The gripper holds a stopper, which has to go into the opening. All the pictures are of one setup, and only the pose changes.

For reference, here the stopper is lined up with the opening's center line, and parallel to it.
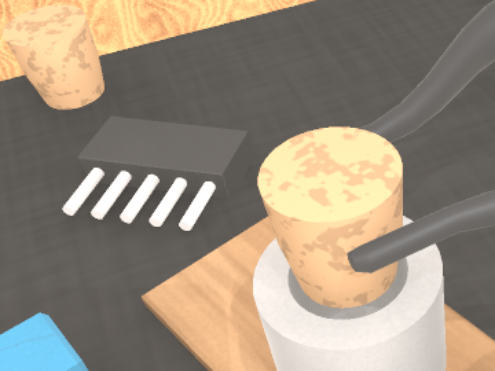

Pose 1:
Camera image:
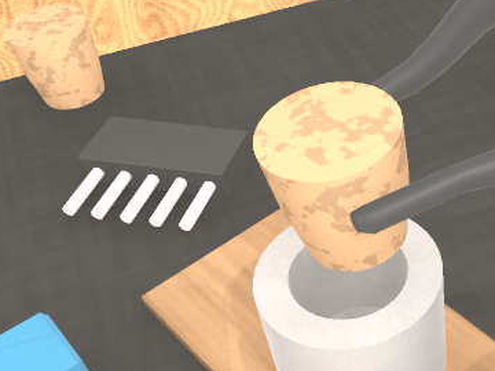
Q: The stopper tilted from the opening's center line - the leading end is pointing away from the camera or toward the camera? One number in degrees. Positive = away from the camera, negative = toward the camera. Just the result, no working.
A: 2
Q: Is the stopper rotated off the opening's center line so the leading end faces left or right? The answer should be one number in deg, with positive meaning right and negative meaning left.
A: 5
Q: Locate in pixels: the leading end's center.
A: (357, 231)
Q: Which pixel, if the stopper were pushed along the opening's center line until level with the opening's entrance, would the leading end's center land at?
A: (362, 266)
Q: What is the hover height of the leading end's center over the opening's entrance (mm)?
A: 9.1 mm

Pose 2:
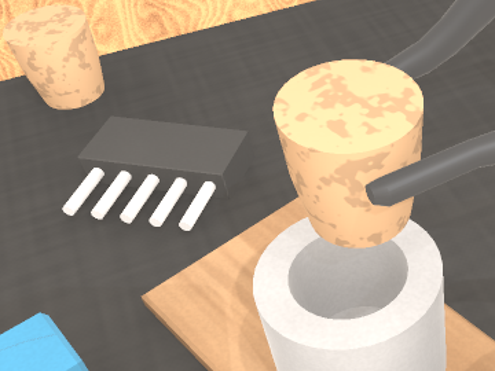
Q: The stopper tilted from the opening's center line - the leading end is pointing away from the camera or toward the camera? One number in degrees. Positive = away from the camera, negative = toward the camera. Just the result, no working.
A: 2
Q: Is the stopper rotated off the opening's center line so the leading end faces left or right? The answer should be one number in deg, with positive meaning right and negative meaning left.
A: -1
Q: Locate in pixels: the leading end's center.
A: (360, 210)
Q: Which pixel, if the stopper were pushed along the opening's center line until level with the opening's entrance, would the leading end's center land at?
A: (366, 251)
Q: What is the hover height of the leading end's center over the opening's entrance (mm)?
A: 10.8 mm

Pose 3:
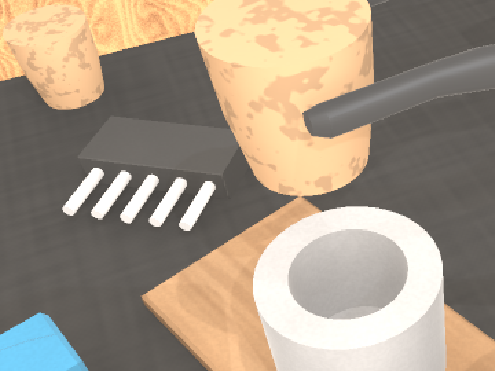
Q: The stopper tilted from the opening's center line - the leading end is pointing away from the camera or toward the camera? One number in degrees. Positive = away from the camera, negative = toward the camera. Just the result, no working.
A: 0
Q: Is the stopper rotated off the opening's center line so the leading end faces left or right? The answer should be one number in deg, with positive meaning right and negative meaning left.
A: 0
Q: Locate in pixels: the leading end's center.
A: (310, 156)
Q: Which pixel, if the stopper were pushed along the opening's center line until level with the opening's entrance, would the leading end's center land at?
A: (334, 279)
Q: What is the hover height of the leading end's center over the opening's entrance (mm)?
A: 28.7 mm

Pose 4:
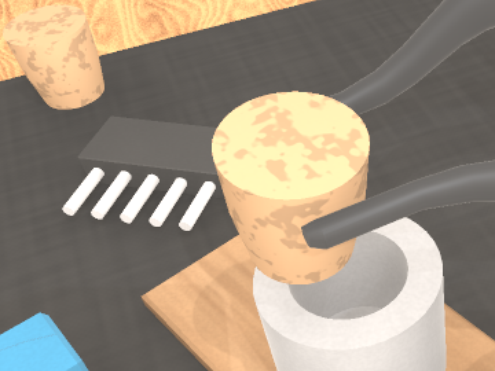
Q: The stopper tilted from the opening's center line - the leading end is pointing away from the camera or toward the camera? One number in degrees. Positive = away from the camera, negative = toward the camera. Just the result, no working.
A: 6
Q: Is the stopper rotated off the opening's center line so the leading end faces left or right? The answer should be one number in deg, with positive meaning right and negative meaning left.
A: -5
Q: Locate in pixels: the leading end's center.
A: (301, 242)
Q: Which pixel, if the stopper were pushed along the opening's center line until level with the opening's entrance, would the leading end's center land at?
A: (310, 279)
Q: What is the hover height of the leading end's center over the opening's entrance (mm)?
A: 9.7 mm

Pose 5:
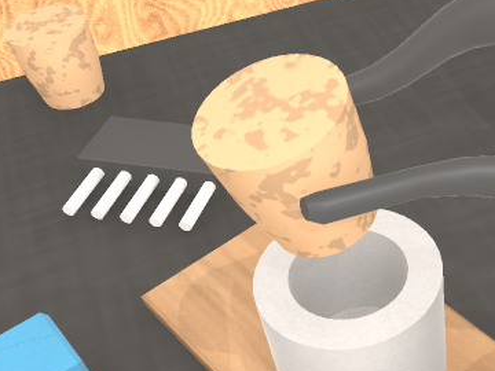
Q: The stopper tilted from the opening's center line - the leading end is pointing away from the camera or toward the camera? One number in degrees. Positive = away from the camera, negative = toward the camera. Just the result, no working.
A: 4
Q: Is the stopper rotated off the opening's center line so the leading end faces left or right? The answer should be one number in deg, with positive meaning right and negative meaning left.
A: 12
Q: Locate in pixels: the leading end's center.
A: (325, 213)
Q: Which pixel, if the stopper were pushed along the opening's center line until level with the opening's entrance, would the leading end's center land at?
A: (338, 282)
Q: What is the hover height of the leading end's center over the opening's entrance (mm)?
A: 17.3 mm
